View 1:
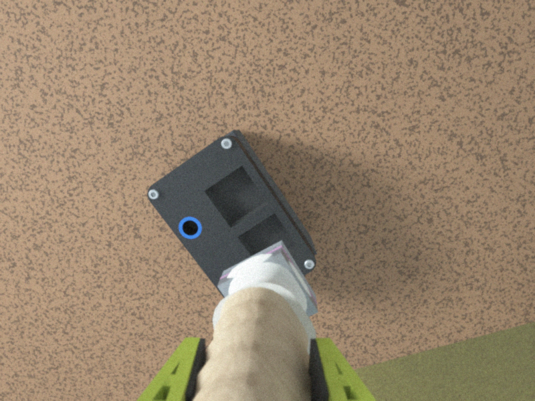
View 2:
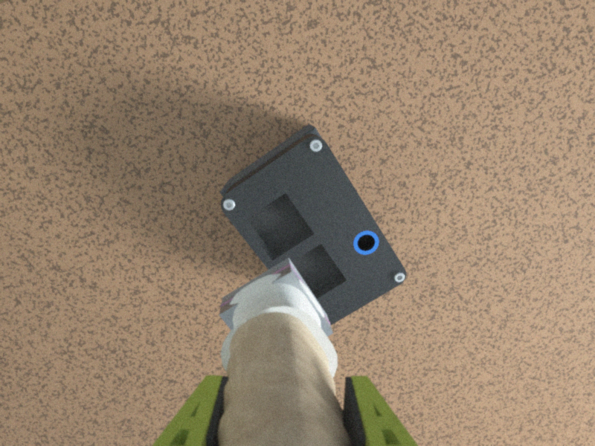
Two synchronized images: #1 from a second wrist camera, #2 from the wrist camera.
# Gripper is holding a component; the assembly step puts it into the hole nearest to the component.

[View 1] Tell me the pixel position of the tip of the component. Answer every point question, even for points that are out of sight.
x=269, y=281
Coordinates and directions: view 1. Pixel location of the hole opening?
x=268, y=243
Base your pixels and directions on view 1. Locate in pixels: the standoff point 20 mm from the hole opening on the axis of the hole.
x=268, y=255
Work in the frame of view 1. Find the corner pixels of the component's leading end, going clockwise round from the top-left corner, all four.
x=226, y=270, x=281, y=241, x=313, y=292, x=259, y=318
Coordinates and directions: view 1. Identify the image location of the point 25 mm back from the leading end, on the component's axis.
x=265, y=317
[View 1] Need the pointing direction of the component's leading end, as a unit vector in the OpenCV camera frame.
[0.06, -0.25, 0.96]
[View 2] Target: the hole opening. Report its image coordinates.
x=278, y=227
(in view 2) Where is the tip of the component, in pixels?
x=275, y=304
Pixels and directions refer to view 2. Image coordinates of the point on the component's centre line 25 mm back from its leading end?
x=279, y=345
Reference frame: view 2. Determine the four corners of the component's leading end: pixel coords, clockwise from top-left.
x=225, y=295, x=287, y=258, x=323, y=312, x=265, y=346
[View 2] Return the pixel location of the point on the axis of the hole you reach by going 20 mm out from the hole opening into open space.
x=278, y=241
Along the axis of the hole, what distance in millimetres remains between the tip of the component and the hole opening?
66.3 mm
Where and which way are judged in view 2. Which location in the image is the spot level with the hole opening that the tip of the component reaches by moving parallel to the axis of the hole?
x=276, y=240
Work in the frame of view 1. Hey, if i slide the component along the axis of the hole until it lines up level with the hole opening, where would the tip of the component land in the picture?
x=270, y=231
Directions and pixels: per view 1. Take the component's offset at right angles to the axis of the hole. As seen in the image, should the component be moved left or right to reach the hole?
Left
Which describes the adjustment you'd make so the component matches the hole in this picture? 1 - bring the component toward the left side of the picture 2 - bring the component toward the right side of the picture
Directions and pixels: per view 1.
1
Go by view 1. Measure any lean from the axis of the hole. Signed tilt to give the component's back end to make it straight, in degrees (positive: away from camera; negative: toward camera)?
-2.1°
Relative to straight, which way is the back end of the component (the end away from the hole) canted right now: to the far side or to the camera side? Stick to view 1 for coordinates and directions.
Far side
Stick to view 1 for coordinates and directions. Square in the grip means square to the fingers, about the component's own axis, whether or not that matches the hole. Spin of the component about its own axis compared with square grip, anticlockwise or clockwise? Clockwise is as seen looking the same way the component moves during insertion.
anticlockwise
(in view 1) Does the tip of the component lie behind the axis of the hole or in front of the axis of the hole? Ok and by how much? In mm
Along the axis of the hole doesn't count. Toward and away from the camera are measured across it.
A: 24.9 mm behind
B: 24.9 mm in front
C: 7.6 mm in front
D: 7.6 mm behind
C
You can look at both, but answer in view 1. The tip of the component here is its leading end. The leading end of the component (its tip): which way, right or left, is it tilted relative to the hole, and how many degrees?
Right, 2.8°
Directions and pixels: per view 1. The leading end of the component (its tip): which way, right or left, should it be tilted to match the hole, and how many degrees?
Left, 2.8°
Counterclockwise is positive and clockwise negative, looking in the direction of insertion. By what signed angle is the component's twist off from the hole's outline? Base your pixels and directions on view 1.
-2.9°
